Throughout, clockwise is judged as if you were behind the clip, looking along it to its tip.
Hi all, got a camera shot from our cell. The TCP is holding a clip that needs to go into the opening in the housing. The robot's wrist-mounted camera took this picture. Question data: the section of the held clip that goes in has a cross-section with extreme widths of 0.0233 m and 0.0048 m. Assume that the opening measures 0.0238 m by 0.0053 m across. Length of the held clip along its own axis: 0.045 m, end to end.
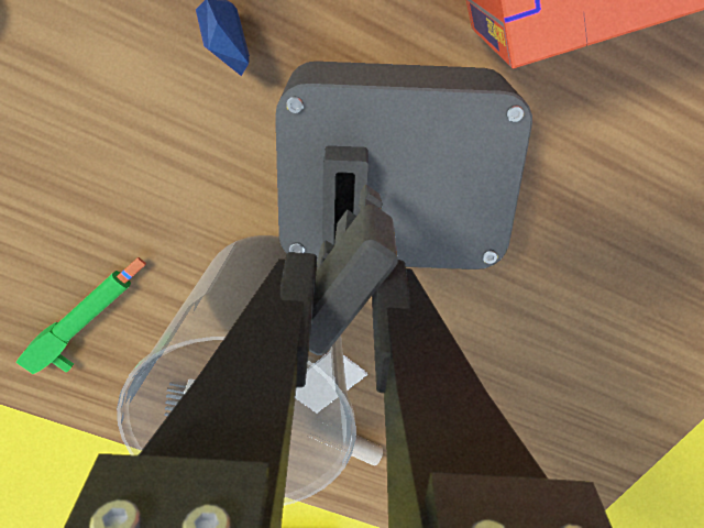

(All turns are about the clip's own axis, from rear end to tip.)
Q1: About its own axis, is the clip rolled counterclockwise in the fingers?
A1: No
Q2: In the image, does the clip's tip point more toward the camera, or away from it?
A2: Away
